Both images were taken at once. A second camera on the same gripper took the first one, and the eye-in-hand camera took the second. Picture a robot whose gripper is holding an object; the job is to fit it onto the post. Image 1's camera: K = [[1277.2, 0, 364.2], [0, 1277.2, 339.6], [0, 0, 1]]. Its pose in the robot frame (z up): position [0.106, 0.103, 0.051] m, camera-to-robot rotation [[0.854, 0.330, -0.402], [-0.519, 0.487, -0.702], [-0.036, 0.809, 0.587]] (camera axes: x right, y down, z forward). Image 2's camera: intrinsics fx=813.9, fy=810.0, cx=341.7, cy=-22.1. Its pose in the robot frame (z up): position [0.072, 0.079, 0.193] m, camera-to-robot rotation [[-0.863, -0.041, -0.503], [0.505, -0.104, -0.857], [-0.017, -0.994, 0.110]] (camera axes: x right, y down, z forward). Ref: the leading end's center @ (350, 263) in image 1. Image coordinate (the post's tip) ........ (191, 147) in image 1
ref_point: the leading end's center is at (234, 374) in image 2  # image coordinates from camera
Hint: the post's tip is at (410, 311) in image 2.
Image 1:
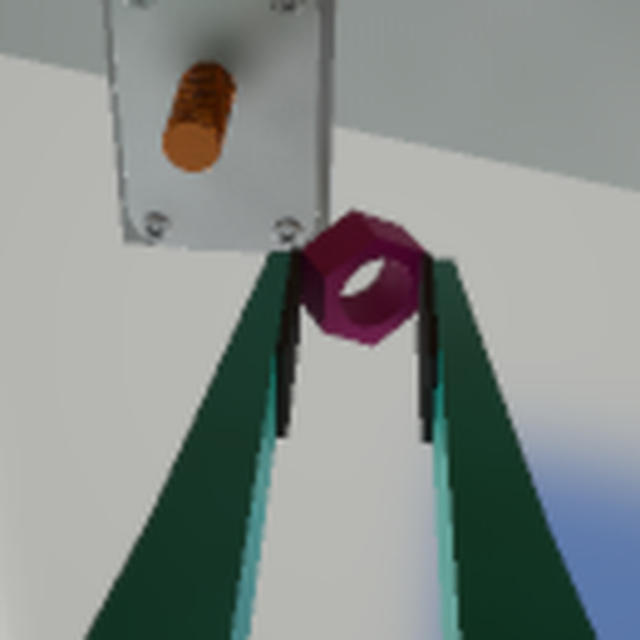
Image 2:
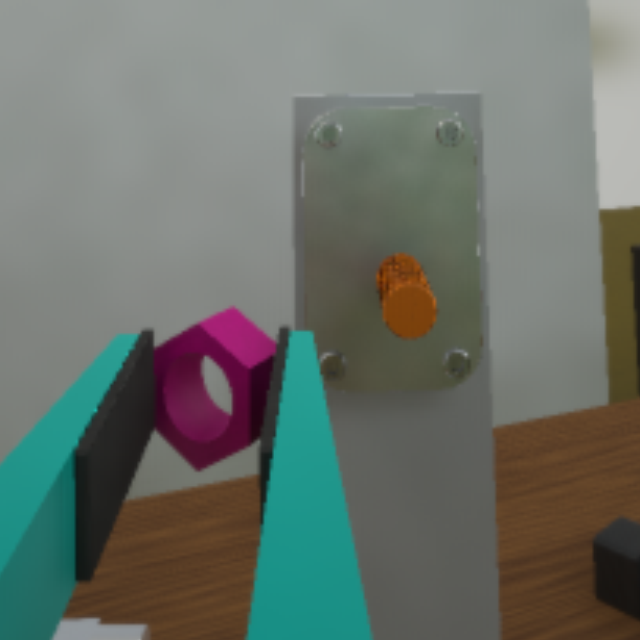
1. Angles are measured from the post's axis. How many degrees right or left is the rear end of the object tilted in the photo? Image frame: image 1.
27° right.

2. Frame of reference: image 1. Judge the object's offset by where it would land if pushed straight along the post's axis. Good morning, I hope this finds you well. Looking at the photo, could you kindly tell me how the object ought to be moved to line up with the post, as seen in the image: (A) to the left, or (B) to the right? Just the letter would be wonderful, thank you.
A
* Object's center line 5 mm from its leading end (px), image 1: (365, 280)
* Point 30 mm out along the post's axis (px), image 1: (164, 243)
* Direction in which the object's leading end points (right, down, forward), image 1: [-0.44, -0.54, 0.72]
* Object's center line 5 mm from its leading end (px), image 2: (213, 387)
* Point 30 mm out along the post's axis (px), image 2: (428, 374)
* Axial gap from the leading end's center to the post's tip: 32 mm
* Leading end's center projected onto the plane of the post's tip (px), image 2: (257, 307)
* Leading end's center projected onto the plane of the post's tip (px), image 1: (355, 160)
